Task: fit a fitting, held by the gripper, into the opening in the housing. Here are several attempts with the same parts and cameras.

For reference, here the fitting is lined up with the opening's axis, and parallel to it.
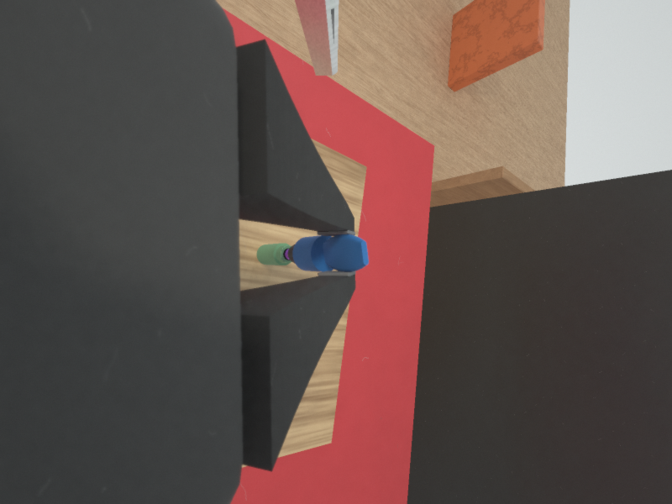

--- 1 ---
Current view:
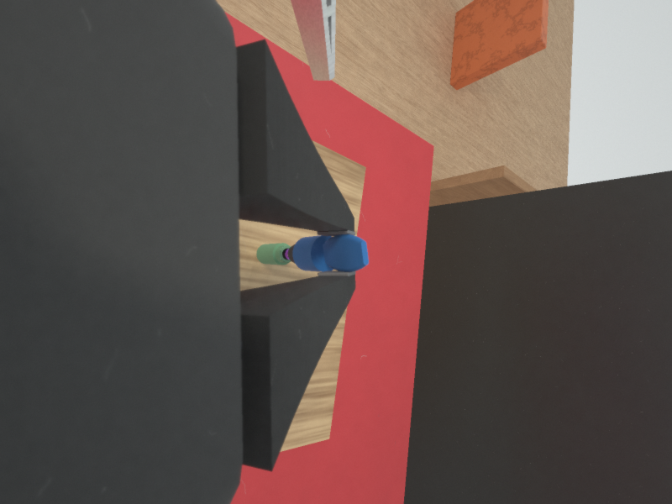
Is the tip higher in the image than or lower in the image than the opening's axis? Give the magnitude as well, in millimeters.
0 mm
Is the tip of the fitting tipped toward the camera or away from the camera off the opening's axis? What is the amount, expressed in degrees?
0 degrees
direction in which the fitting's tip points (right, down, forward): [-0.62, 0.01, 0.79]
